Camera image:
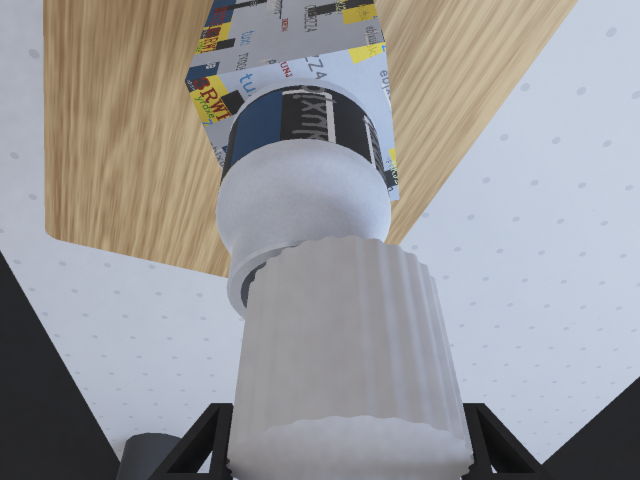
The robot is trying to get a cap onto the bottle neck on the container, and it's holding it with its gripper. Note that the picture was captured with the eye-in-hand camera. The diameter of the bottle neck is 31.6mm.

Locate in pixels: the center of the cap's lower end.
x=342, y=301
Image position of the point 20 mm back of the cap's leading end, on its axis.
x=346, y=397
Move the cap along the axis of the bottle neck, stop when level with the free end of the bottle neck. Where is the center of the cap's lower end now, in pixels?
x=341, y=287
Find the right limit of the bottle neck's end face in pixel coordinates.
x=377, y=293
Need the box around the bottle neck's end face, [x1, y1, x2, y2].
[229, 245, 377, 337]
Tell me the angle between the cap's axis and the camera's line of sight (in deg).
53
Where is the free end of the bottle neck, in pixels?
x=304, y=296
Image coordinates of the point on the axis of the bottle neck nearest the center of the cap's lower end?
x=304, y=310
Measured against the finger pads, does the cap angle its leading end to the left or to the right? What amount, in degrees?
0°
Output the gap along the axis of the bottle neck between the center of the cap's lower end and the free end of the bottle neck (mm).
3.6
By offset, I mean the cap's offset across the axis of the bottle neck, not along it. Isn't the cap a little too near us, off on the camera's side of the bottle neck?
Yes
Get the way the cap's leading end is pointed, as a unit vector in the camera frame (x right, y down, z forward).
[0.00, -0.71, 0.70]
